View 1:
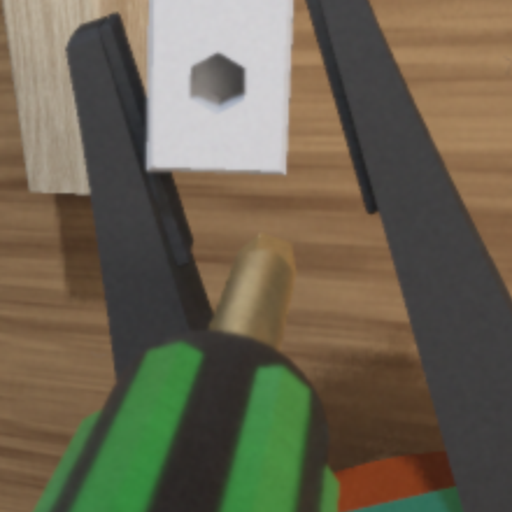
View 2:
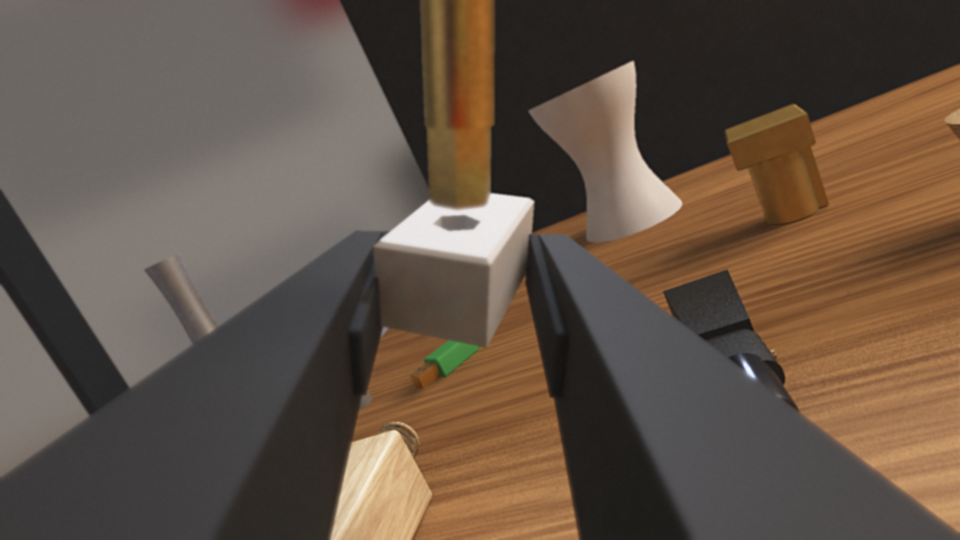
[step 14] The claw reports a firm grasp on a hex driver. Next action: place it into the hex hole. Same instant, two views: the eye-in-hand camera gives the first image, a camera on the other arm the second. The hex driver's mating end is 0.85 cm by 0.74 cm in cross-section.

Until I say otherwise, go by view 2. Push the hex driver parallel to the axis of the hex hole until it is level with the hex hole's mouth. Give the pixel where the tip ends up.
x=459, y=283
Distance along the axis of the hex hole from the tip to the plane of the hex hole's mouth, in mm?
12 mm
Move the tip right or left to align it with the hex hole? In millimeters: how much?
left, 1 mm
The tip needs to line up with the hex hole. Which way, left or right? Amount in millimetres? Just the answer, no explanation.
left, 1 mm
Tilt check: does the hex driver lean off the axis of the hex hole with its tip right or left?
right
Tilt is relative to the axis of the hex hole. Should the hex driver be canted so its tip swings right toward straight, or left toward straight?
Left
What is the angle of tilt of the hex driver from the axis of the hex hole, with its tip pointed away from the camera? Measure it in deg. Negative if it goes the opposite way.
-4
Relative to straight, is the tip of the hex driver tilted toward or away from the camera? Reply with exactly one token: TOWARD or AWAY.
TOWARD
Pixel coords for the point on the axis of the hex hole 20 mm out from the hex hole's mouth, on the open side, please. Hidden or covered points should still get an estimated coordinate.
x=458, y=107
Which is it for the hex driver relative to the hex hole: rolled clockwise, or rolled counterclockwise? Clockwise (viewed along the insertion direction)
counterclockwise
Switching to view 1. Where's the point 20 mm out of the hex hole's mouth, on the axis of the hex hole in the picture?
x=208, y=116
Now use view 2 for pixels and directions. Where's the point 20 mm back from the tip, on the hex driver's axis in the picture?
x=458, y=37
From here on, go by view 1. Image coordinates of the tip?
x=267, y=261
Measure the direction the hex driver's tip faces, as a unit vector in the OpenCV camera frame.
[0.18, -0.28, 0.94]
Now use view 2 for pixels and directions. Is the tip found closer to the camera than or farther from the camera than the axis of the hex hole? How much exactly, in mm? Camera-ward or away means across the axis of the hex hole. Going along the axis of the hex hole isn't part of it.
closer, 23 mm
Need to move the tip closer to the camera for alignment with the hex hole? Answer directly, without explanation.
no
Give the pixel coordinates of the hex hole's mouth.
x=457, y=222
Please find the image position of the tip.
x=460, y=202
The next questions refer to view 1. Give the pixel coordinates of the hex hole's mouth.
x=217, y=83
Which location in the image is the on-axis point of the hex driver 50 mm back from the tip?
x=230, y=384
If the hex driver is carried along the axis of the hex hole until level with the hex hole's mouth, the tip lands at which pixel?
x=269, y=234
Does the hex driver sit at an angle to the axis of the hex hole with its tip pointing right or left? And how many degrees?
right, 3°
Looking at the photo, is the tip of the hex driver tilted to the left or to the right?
To the right.
